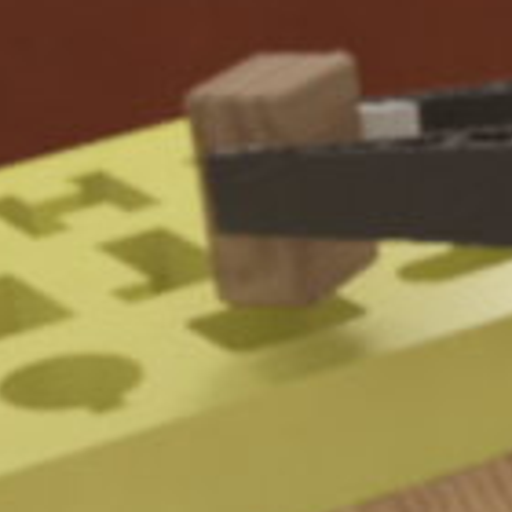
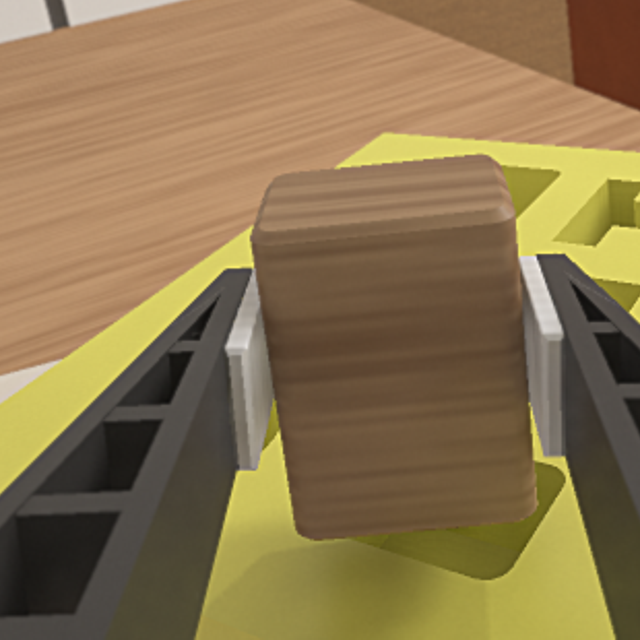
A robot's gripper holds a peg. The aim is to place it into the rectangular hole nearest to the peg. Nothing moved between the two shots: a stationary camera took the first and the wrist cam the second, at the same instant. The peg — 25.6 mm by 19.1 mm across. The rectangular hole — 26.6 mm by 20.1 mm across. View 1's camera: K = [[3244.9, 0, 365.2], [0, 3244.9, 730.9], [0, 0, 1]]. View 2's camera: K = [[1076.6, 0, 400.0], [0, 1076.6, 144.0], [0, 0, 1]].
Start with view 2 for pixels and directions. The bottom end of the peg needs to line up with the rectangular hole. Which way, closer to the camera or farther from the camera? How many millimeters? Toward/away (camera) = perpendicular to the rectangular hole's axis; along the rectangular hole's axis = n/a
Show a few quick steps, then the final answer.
View 2: bottom at (415, 482), rectangular hole at (437, 496)
View 1: bottom at (299, 283), rectangular hole at (276, 318)
Let g be the gap along the axis, d the offset away from view 2's camera, and s the offset to the right in view 2
s ≈ -2.2 mm
In view 2 it looks 1.8 mm out along the axis: 0.78 g + 0.63 d + 0.01 s = 1.8
In view 1 it looks 4.4 mm across the axis (right is positive): -0.89 d + 0.46 s = 4.4
Solving: g = 7.2 mm, d = -6.1 mm
=> 6.1 mm farther
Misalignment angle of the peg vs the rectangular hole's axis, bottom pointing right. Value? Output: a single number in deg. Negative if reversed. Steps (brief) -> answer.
Bottom at (415, 482)
30 mm back along its center line: (386, 233)
If it were straight, that would be at (374, 242)
The difference has a component of 13.4 px right
At about 9.8 px/mm, that's 13.4 / 9.8 = 1.4 mm
Its tail end leans asin(1.4 / 30) = 3° that way, so its bottom points left
=> -3
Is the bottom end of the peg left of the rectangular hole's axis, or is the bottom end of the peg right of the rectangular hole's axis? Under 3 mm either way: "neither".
neither
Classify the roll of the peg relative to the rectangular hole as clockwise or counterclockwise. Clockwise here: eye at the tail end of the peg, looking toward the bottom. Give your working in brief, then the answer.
Across its bottom, its midline runs from (310, 492) to (520, 472)
Matched to the rectangular hole, that would run from (329, 458) to (510, 509)
So it's rolled about 32° counterclockwise
=> Counterclockwise
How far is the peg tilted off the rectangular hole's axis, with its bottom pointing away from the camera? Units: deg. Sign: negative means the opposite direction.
-3
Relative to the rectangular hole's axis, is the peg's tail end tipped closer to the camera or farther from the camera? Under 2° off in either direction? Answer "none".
Farther
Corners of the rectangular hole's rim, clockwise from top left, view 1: (177, 322), (315, 281), (376, 313), (235, 356)
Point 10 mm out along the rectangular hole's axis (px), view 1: (269, 260)
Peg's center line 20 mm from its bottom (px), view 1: (282, 164)
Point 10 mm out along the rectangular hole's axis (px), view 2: (425, 426)
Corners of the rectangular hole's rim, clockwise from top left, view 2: (386, 424), (574, 470), (500, 586), (298, 522)
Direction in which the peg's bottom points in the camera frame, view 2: [0.10, 0.95, 0.30]
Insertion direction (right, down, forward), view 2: [0.14, 0.92, 0.35]
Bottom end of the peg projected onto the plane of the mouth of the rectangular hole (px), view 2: (424, 534)
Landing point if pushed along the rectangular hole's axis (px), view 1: (304, 325)
